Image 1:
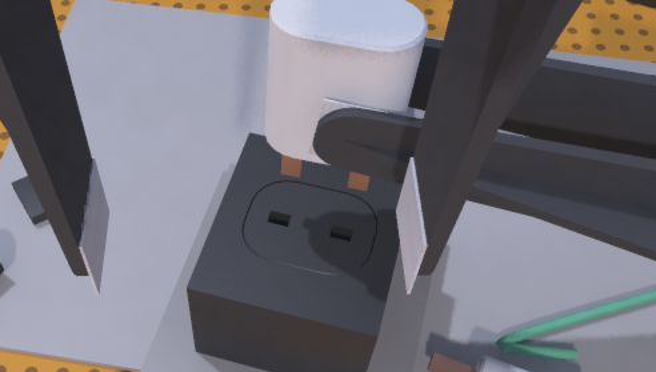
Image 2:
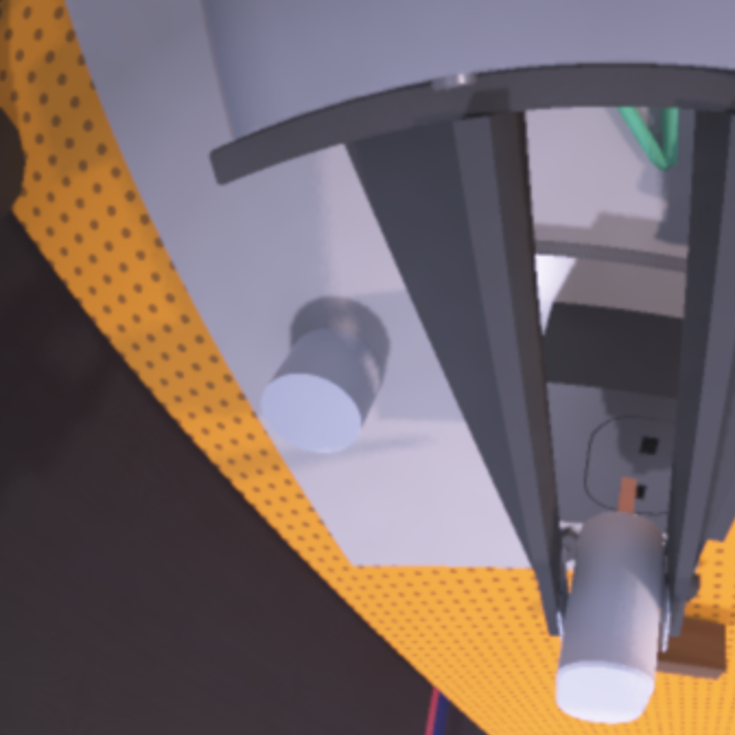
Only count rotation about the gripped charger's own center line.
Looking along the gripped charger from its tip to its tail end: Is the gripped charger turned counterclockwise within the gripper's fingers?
Yes
